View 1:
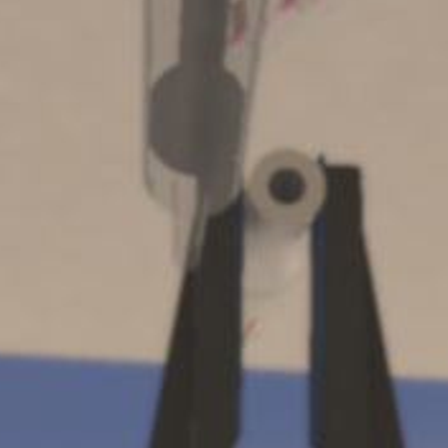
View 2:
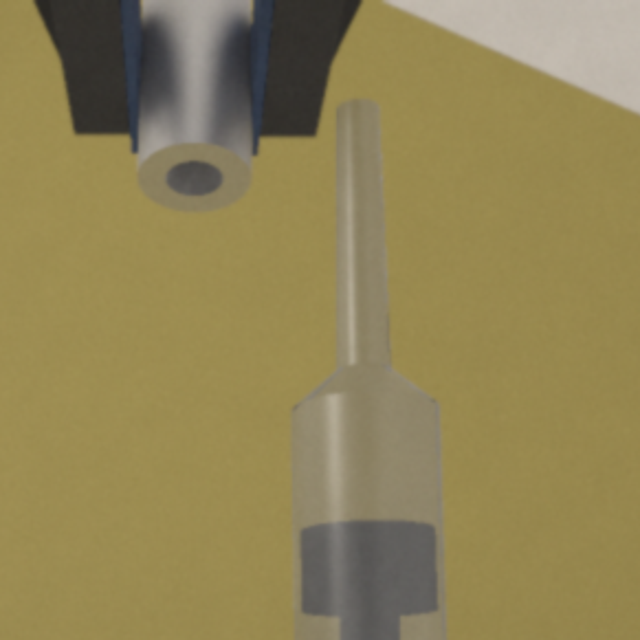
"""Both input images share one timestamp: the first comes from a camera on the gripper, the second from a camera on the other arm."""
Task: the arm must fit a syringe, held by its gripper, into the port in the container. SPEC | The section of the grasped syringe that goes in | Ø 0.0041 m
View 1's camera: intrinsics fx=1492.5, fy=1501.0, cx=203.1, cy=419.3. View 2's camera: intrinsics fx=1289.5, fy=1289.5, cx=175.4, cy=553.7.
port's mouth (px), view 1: (287, 186)
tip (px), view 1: (186, 259)
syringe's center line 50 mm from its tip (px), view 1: (202, 44)
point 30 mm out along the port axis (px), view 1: (318, 117)
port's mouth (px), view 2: (194, 178)
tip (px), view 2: (357, 108)
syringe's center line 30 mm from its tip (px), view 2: (366, 491)
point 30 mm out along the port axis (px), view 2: (189, 508)
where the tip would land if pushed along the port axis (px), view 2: (357, 103)
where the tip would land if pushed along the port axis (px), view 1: (185, 259)
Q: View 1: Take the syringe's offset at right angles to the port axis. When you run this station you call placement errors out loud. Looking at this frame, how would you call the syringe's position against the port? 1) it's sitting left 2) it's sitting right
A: 1
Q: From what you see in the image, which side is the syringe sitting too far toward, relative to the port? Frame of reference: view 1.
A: The left
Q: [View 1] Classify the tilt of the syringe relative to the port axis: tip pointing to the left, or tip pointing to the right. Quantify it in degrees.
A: right, 1 deg
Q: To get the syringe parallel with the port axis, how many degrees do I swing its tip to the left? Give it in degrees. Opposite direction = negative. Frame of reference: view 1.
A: 1
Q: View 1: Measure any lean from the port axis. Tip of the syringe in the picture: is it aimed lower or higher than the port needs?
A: lower
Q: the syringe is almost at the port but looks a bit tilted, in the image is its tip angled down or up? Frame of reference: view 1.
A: its tip is angled down.
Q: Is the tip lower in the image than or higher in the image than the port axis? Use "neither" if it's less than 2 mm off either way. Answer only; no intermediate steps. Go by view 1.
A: lower
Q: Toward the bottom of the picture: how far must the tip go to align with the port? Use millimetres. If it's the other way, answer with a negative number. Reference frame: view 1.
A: -9.5
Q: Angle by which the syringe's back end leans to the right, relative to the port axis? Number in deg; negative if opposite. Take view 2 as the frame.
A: 0
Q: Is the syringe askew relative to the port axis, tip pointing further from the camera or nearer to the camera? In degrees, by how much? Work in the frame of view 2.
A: nearer, 12 deg
